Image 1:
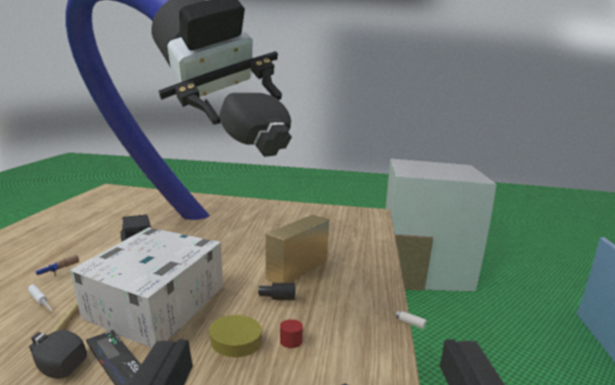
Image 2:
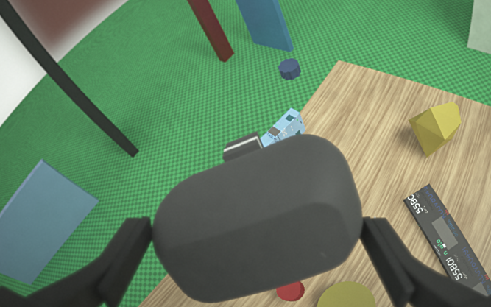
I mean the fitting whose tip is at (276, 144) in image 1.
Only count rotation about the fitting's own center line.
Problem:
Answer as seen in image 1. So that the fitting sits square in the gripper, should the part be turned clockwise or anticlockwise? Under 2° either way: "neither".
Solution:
anticlockwise
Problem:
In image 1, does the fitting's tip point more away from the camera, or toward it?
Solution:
toward
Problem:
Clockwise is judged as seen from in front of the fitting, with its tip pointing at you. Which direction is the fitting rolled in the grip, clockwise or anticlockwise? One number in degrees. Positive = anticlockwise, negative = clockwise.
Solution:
-23
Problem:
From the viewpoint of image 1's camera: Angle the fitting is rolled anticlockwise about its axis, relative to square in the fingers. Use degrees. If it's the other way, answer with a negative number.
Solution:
-23
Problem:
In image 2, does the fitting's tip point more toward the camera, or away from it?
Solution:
away
